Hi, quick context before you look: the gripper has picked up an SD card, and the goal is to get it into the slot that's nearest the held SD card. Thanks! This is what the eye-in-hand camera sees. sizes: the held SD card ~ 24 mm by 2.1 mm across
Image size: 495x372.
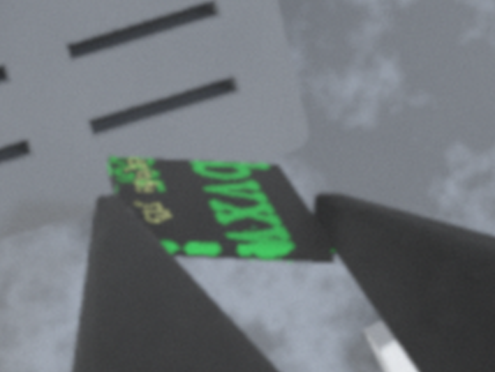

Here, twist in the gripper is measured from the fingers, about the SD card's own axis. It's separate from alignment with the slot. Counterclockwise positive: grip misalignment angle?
-3°

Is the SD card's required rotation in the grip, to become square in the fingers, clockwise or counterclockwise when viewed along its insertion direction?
Counterclockwise

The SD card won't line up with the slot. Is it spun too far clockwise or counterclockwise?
It's spun 20° too far clockwise.

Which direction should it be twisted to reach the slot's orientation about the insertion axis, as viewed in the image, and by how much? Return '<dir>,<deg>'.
counterclockwise,20

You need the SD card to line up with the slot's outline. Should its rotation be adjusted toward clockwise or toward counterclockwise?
It should be adjusted toward counterclockwise.

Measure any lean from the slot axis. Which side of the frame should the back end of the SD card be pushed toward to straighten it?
Right

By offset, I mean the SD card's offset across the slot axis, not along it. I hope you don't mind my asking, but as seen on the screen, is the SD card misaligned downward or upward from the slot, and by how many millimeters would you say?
Downward, 2 mm

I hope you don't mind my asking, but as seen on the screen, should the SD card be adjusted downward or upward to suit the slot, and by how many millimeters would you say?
Upward, 2 mm
